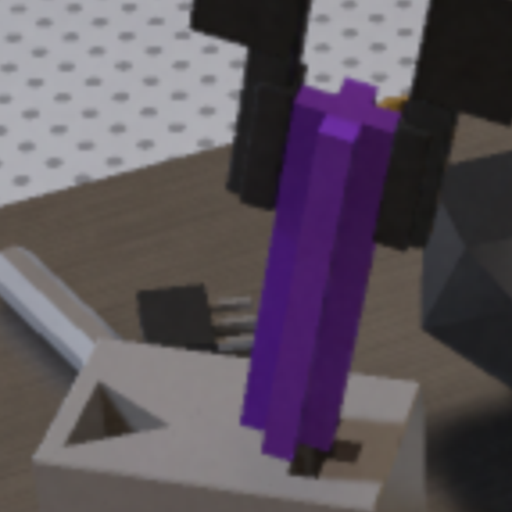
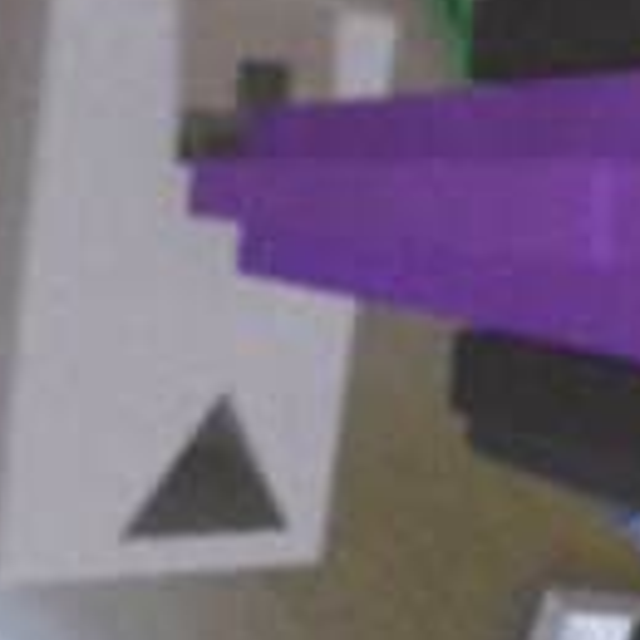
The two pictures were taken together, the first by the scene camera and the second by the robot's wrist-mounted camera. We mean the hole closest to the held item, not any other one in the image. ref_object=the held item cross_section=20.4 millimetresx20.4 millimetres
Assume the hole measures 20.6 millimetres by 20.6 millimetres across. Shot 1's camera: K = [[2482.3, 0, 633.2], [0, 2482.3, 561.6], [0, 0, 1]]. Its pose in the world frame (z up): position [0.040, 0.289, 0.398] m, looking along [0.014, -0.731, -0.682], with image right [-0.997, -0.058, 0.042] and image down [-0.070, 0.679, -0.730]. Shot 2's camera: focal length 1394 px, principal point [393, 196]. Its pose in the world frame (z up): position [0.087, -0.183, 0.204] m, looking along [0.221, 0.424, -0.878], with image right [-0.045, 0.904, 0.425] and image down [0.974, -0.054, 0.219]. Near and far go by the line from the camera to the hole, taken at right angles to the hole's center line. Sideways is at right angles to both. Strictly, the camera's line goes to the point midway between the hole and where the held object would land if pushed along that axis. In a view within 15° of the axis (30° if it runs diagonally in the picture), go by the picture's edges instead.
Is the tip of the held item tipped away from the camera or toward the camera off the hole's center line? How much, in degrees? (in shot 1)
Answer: Away, 3°
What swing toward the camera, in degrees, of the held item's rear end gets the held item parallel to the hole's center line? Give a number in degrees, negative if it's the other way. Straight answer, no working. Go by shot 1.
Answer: -3
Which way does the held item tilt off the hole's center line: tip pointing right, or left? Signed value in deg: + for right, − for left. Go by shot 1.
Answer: -11
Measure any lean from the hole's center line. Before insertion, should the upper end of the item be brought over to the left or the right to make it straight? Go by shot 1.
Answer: left
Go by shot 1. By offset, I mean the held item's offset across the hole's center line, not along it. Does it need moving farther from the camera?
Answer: No.
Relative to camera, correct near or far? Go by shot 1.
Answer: Near
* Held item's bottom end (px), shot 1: [288, 428]
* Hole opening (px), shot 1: [314, 446]
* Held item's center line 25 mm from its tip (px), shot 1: [304, 342]
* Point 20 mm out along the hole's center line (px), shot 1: [309, 375]
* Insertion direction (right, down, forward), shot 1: [-0.04, 0.73, 0.68]
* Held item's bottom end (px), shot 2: [266, 192]
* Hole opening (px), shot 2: [257, 142]
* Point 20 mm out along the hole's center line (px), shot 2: [317, 174]
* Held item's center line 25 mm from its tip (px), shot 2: [350, 197]
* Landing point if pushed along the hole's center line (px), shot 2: [254, 184]
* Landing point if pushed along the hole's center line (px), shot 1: [289, 444]
